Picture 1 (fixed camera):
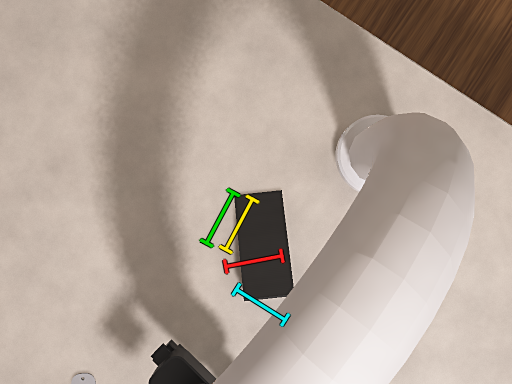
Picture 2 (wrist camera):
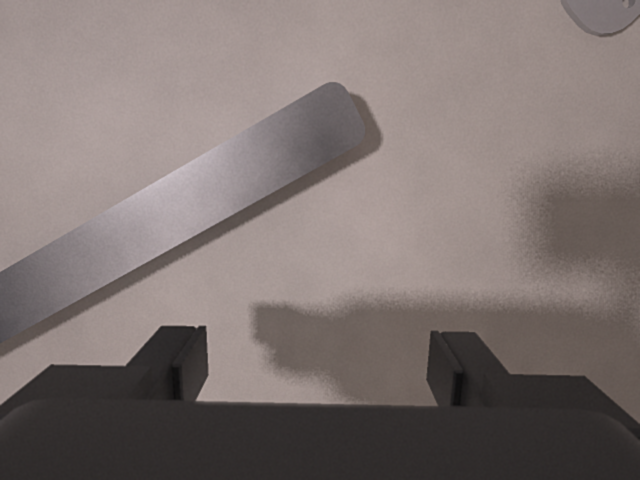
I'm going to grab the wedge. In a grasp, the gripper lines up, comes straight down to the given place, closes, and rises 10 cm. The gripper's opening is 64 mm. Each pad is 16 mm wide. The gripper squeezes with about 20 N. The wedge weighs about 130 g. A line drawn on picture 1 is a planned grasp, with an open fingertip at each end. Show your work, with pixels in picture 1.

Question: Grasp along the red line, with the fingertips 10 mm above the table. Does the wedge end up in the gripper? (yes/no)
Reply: Open fingertips: [225, 266] and [281, 255]
Way in: a finger hits the wedge at [284, 264].
Answer: no
